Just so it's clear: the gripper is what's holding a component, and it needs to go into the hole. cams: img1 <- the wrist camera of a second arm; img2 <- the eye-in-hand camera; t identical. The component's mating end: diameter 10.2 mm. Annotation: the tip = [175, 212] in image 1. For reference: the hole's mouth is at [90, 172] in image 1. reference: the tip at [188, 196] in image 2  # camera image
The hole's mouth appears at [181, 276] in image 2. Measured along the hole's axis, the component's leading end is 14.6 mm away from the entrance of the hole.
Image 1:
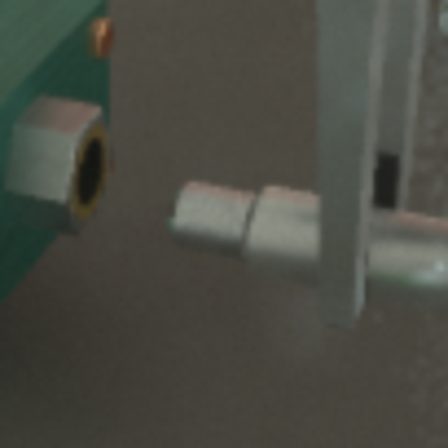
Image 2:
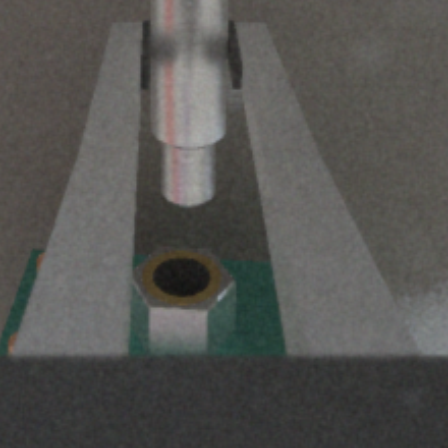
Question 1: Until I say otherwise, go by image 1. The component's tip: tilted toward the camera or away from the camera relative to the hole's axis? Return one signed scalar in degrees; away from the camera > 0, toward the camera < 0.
0.0
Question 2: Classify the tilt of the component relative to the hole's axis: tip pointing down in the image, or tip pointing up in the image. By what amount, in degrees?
0.0 degrees
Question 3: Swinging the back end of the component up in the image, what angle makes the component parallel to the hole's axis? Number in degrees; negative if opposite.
0.0
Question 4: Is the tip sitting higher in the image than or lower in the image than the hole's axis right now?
Lower
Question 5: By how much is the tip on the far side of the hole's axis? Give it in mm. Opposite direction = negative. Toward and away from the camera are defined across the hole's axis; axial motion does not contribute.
1.0
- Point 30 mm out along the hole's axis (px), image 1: [273, 208]
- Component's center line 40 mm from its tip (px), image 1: [427, 263]
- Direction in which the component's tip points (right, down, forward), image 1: [-0.93, -0.23, 0.28]
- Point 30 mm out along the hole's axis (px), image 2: [182, 130]
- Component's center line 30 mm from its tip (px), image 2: [189, 45]
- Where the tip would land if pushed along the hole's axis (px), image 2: [187, 264]
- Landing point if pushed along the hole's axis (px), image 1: [88, 195]
